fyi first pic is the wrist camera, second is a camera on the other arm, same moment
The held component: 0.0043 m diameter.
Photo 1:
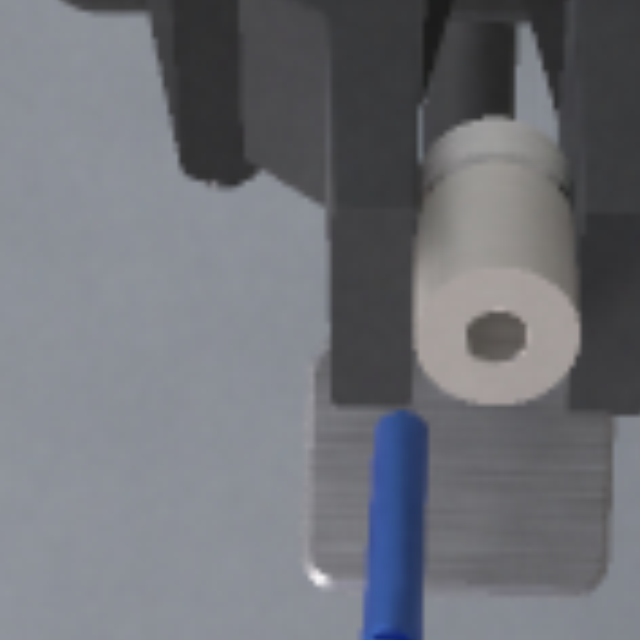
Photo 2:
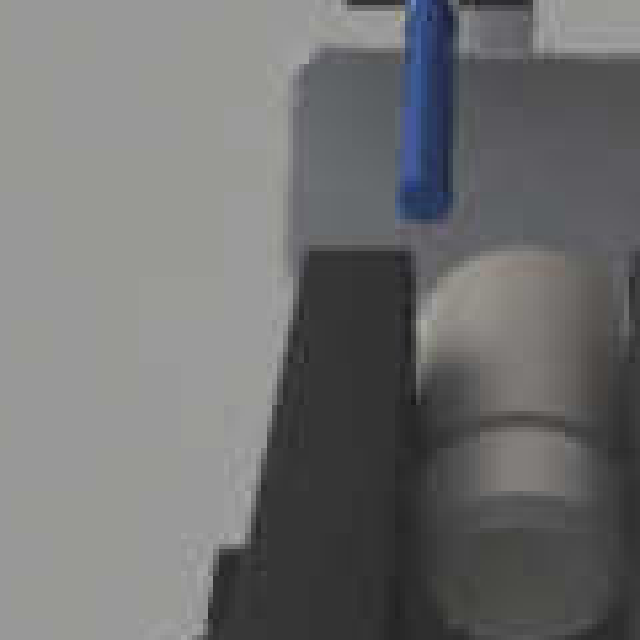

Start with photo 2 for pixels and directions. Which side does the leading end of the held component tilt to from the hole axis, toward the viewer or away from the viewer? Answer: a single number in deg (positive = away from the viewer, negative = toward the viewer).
-3

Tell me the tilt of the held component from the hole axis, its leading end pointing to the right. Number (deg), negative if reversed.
1

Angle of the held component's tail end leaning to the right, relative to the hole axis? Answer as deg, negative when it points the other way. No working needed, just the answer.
-1

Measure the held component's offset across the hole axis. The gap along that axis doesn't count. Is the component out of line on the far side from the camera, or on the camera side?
On the far side from the camera, 5 mm.

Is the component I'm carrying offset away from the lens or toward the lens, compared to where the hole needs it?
It's offset away from the lens.

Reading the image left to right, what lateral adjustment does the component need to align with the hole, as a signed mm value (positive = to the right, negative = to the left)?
+8 mm

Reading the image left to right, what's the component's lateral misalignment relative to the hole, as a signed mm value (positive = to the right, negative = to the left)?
-8 mm
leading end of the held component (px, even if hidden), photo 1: [402, 430]
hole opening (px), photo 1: [497, 338]
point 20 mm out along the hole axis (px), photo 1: [501, 492]
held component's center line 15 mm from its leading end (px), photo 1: [396, 551]
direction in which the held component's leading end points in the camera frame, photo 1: [0.05, -0.71, 0.71]
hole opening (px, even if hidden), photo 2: [525, 325]
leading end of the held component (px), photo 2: [424, 204]
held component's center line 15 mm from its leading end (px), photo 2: [429, 92]
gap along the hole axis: 18 mm
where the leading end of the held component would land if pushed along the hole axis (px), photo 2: [412, 369]
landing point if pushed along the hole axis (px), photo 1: [404, 293]
